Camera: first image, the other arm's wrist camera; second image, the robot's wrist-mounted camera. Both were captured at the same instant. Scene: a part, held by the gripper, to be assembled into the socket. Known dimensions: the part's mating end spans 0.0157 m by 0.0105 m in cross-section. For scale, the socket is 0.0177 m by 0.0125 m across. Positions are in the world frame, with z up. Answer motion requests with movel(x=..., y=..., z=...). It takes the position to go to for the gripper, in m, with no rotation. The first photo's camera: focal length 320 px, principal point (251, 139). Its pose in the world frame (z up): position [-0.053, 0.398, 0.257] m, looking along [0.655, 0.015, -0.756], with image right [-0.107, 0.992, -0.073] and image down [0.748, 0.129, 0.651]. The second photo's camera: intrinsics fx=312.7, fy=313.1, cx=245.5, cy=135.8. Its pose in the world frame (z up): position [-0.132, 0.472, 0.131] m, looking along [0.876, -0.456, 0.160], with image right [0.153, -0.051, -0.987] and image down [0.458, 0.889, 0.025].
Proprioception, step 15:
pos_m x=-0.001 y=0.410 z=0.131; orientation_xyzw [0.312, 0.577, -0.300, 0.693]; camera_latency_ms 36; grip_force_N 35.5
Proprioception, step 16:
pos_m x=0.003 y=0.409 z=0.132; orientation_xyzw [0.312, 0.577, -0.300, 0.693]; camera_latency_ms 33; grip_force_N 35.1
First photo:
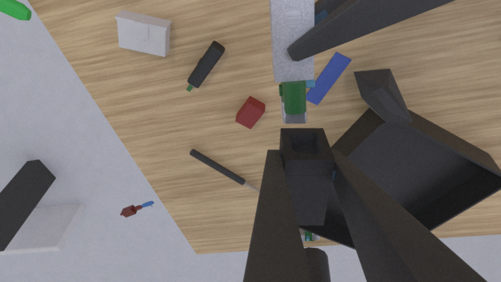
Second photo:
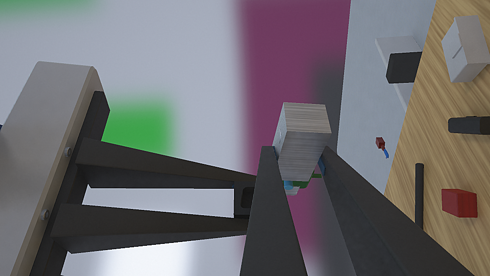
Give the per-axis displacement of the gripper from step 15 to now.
x=0.004 y=-0.001 z=0.001
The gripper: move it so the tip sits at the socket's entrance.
movel(x=0.005, y=0.414, z=0.146)
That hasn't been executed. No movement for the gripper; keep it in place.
movel(x=0.003, y=0.409, z=0.132)
